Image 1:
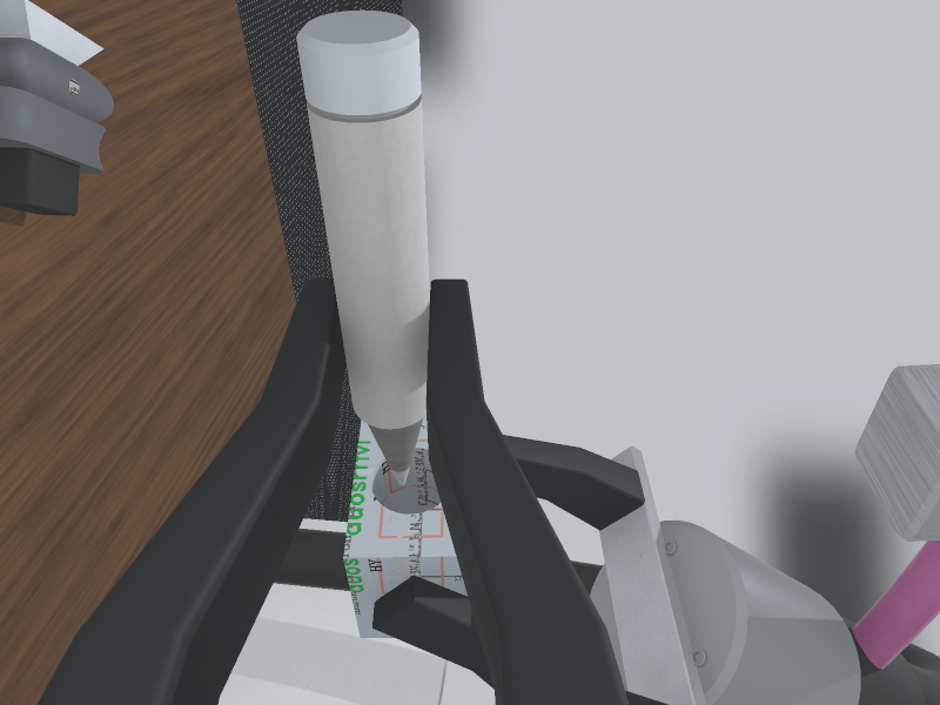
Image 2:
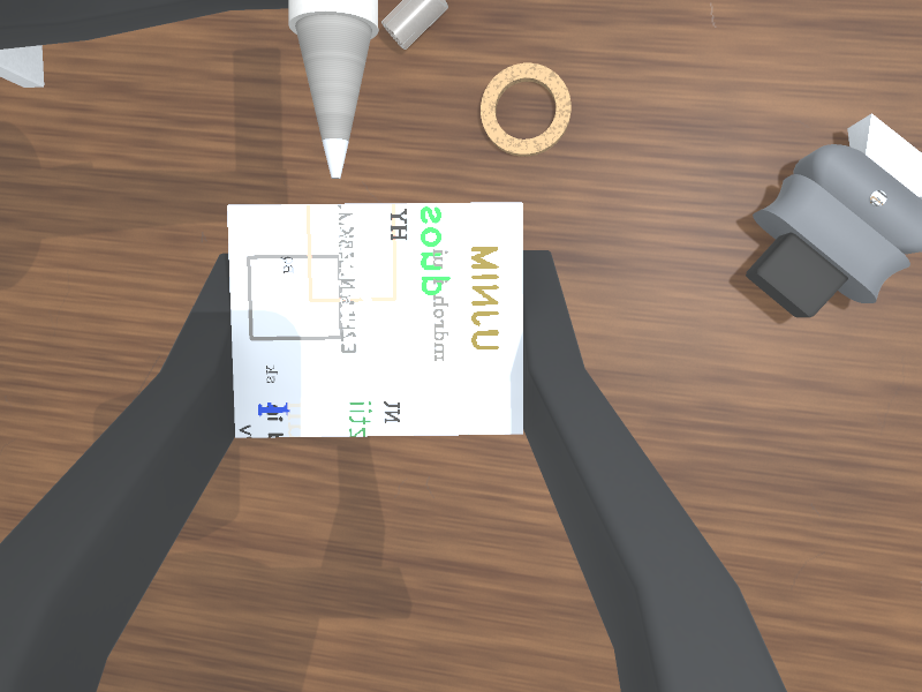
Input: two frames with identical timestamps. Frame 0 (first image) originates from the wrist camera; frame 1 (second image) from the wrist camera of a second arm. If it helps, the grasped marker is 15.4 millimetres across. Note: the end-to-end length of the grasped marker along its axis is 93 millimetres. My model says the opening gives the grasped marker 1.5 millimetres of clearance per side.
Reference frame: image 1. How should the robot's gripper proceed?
Move the grasped marker 2 mm right and 5 mm to the far side. Then slide it straight in.
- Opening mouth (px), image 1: (411, 479)
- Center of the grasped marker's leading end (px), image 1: (401, 482)
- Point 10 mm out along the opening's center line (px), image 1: (409, 451)
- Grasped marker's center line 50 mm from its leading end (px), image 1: (383, 298)
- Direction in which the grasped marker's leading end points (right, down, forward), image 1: [-0.01, 0.75, 0.66]
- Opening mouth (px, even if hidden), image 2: (366, 213)
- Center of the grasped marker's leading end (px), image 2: (335, 178)
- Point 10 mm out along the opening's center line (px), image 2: (365, 156)
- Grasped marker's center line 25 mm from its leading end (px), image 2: (334, 33)
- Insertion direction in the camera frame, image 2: [0.01, 1.00, 0.07]
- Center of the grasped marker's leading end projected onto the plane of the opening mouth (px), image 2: (336, 214)
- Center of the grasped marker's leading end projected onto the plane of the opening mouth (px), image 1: (403, 499)
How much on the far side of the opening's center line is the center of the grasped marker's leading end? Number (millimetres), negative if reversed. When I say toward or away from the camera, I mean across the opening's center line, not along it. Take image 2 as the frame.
2
